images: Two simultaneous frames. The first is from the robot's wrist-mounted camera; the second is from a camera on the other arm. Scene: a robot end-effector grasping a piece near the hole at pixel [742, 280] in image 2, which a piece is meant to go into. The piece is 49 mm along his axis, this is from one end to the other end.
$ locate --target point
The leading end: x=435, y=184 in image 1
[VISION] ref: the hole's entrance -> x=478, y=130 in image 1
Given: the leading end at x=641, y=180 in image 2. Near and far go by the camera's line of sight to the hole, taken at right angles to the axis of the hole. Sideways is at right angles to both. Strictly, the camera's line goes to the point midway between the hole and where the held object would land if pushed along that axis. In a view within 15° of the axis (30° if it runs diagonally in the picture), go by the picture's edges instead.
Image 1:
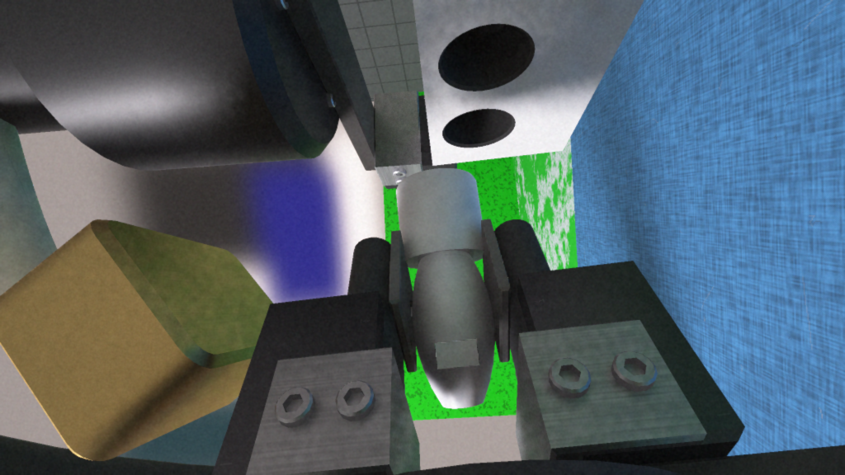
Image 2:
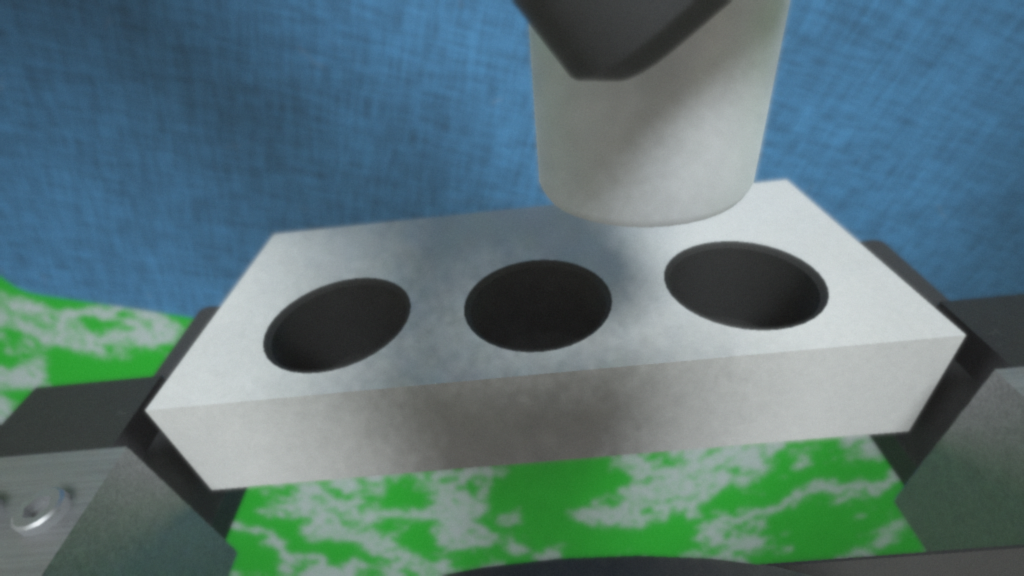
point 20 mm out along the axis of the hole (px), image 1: x=487, y=191
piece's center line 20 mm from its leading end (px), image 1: x=445, y=266
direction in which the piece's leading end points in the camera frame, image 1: [-0.11, -0.96, 0.27]
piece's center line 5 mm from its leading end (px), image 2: x=644, y=128
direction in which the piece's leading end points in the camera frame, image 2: [0.10, 0.81, 0.58]
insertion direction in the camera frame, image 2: [0.10, 0.80, 0.59]
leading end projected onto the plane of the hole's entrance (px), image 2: x=631, y=362
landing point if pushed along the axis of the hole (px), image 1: x=426, y=97
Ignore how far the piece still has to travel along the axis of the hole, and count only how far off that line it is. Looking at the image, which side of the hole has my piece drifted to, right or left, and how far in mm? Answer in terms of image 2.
Left, 12.4 mm
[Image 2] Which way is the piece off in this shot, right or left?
It's off to the left.
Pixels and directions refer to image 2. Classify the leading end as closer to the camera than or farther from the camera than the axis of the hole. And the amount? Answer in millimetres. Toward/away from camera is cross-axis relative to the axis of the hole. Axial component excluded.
20.8 mm closer
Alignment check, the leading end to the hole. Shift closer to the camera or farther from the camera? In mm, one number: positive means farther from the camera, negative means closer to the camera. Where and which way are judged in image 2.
20.8
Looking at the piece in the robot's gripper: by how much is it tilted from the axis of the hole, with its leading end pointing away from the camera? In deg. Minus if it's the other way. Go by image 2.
-1
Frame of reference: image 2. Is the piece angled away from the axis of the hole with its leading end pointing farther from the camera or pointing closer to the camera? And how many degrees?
1 degree closer
